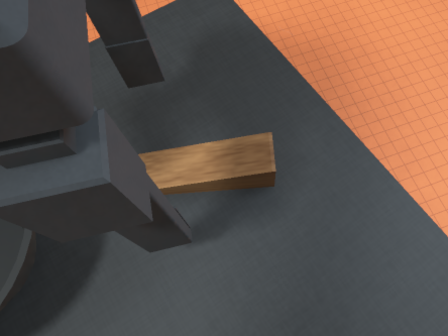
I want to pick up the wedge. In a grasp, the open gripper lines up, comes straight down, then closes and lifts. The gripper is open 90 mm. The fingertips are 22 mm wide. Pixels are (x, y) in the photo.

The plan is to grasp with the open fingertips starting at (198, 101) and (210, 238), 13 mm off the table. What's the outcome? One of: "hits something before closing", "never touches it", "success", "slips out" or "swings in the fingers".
success
